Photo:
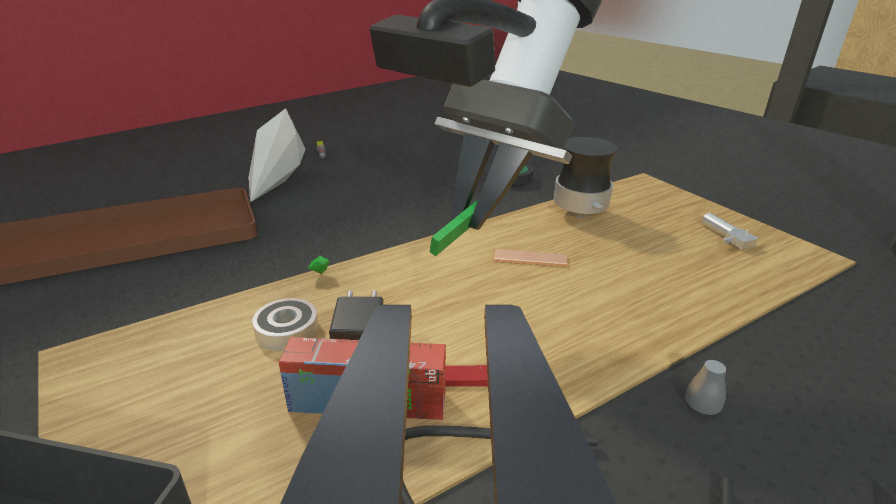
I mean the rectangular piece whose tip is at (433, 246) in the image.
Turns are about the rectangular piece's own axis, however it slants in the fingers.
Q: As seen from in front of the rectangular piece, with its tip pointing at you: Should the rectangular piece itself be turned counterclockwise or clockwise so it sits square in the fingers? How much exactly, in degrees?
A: Counterclockwise, 17.6 degrees
